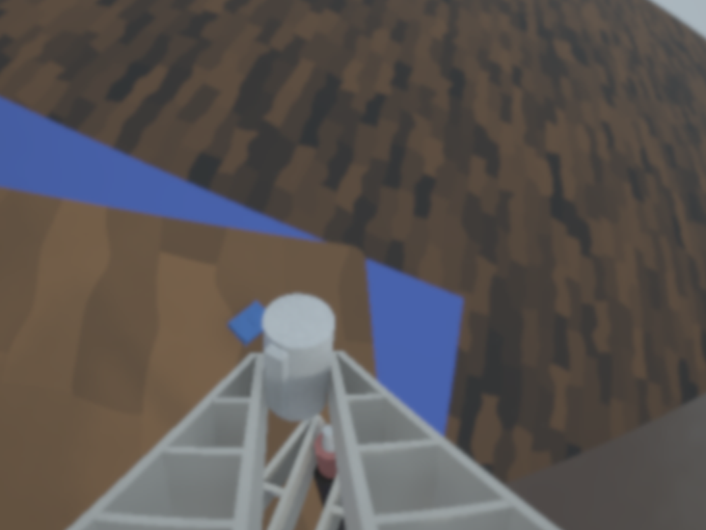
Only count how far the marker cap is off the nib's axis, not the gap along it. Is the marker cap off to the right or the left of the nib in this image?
The left
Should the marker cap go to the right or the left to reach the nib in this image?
The right
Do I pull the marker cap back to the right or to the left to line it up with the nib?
right
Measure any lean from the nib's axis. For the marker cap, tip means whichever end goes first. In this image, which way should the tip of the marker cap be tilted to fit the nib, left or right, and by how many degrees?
Right, 9 degrees
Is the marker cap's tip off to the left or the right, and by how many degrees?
The left, 9°
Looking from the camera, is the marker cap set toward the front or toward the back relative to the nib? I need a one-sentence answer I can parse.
It is set toward the front.
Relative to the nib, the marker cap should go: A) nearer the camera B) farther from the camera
B
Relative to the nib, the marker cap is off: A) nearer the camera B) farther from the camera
A
